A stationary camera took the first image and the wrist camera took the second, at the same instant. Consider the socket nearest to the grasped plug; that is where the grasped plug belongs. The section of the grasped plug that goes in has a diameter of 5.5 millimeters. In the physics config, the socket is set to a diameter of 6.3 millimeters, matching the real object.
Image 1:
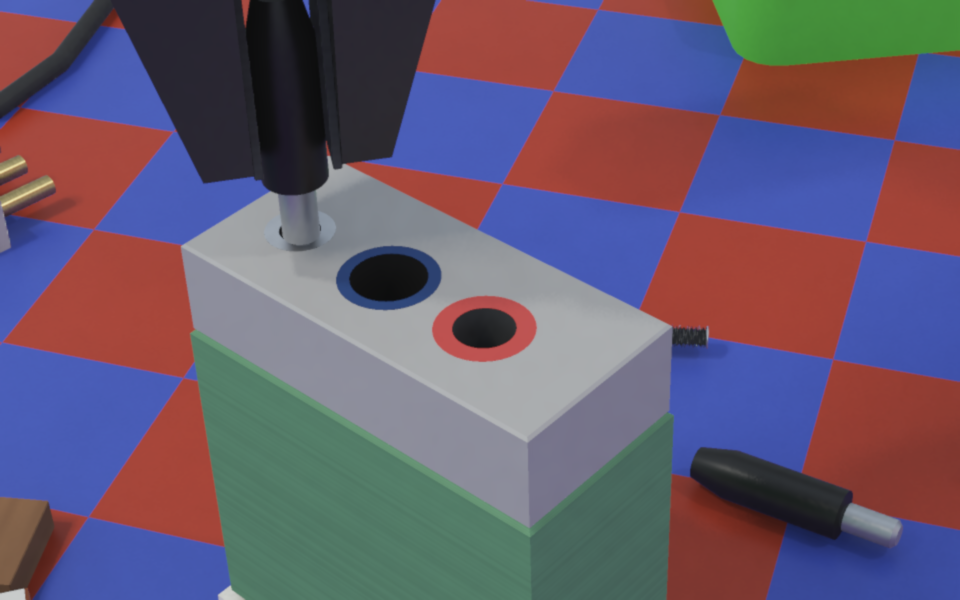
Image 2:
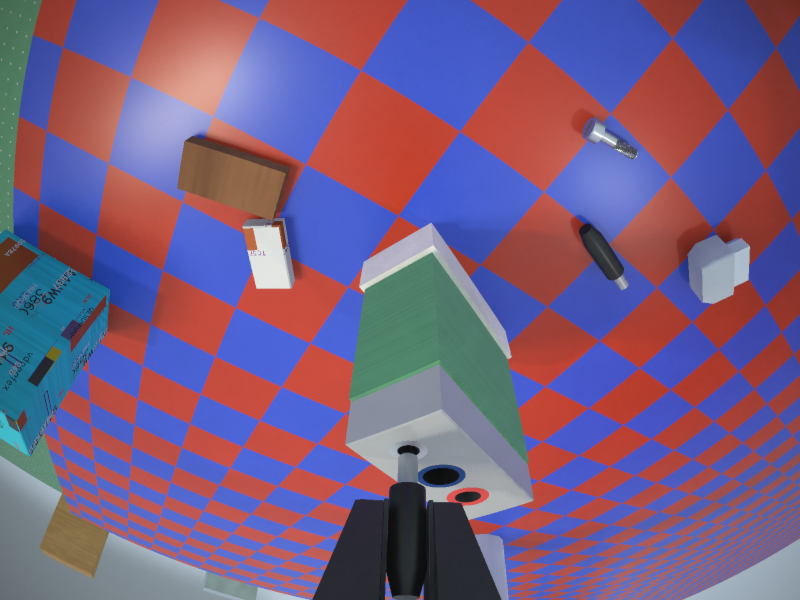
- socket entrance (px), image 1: [300, 230]
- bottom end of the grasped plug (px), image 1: [302, 238]
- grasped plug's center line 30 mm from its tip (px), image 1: [282, 60]
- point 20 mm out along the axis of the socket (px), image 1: [287, 115]
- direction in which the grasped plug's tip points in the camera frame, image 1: [0.03, 0.79, 0.62]
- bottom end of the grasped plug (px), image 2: [408, 455]
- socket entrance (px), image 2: [408, 451]
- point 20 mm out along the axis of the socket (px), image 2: [407, 516]
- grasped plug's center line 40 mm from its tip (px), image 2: [405, 594]
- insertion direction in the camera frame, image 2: [0.02, -0.61, 0.79]
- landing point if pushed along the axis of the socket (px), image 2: [408, 455]
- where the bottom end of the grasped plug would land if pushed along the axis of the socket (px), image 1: [302, 239]
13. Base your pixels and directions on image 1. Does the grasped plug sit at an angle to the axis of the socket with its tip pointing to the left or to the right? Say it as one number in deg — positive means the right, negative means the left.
0
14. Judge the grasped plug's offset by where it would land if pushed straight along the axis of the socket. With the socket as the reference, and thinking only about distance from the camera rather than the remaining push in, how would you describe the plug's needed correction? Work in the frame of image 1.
Further from the camera
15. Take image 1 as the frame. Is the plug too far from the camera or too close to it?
Too close to the camera, by 2.3 mm.
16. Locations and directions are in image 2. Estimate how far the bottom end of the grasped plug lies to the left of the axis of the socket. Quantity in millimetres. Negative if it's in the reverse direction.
0.1
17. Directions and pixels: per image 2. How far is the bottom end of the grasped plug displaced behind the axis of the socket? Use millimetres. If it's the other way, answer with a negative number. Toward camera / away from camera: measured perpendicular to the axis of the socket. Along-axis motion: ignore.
2.3
